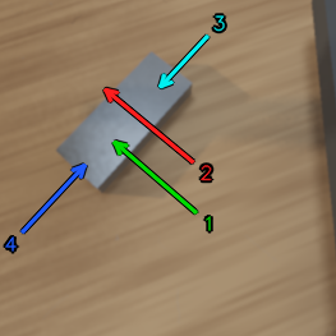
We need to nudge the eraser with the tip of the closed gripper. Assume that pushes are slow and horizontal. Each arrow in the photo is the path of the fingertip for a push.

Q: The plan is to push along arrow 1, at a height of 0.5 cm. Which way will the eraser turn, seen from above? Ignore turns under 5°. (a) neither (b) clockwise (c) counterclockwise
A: b
